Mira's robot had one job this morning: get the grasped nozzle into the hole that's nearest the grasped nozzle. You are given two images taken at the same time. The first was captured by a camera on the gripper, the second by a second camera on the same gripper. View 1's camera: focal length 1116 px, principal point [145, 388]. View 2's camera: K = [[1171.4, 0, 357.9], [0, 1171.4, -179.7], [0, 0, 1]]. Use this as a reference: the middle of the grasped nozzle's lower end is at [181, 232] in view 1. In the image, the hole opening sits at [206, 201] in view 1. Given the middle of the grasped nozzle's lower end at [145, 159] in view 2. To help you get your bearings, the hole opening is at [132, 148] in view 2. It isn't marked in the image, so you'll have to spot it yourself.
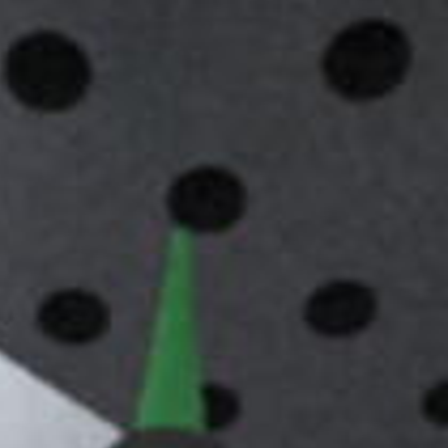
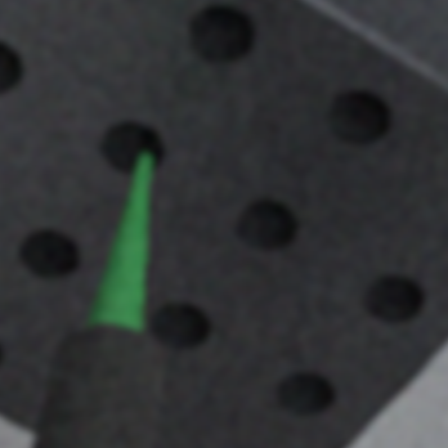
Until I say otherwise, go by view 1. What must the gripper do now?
Tilt the grasped nozzle's tail end 3° to the right, pivoting on its tip. Shift the grasped nozzle 3.0 mm to the right and 1.0 mm toward the viewer. Then guide it straight in.
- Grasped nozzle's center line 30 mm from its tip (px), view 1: [170, 421]
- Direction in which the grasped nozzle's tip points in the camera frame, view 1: [0.06, -0.68, 0.73]
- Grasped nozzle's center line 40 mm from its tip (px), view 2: [102, 391]
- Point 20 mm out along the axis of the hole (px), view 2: [103, 246]
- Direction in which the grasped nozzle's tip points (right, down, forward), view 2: [-0.06, -0.35, 0.94]
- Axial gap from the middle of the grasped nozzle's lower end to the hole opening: 4.5 mm
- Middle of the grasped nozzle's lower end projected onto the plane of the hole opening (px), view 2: [150, 139]
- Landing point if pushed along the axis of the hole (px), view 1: [181, 210]
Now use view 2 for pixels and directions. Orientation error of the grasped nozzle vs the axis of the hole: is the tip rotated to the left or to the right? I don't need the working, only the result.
Left
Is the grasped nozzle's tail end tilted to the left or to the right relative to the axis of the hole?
Right
